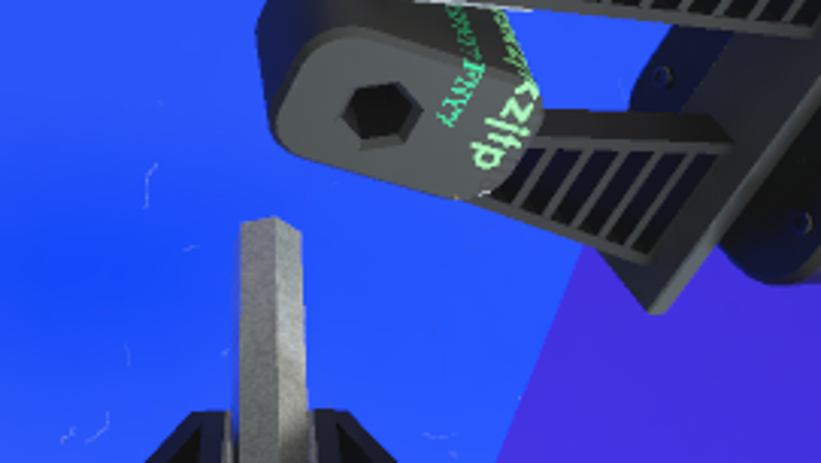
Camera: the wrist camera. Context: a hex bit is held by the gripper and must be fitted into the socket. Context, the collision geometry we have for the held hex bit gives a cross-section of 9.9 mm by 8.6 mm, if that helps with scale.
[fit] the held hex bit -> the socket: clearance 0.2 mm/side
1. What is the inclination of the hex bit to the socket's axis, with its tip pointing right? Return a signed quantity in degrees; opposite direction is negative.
6
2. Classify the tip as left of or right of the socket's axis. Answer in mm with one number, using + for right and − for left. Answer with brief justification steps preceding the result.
Tip at [266, 235], socket at [378, 116]
Gap along the axis ≈ 8.8 mm
Pushed straight in, it lands at [261, 195]
Its miss has a component of 129.9 px left
Scale that way ≈ 6.98 px/mm
Offset = 129.9 / 6.98 = 18.6 mm
Answer: -18.6
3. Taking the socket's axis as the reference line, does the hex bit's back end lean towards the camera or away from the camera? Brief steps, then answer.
Tip at [266, 235]
30 mm back along its center line: [269, 422]
If it were straight, that would be at [288, 400]
The difference has a component of 20.6 px away from the camera
At about 5.63 px/mm, that's 20.6 / 5.63 = 3.7 mm
Its back end leans asin(3.7 / 30) = 7° that way, so its tip points towards the camera
Answer: Away
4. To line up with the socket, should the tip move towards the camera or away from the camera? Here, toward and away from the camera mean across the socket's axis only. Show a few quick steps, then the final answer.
Tip at [266, 235], socket at [378, 116]
Gap along the axis ≈ 8.8 mm
Pushed straight in, it lands at [261, 195]
Its miss has a component of 55.7 px away from the camera
Scale that way ≈ 5.46 px/mm
Offset = 55.7 / 5.46 = 10.2 mm
Answer: Towards
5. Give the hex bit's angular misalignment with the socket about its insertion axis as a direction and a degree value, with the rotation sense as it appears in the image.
anticlockwise 10 deg
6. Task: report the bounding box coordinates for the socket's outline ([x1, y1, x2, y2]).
[343, 88, 413, 143]
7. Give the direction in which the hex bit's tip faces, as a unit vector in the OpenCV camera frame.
[-0.01, -0.64, 0.77]
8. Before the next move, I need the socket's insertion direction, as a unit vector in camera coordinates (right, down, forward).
[-0.09, -0.52, 0.85]
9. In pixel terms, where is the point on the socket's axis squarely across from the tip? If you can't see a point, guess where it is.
[388, 155]
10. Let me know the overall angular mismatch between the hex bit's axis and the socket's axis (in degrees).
9
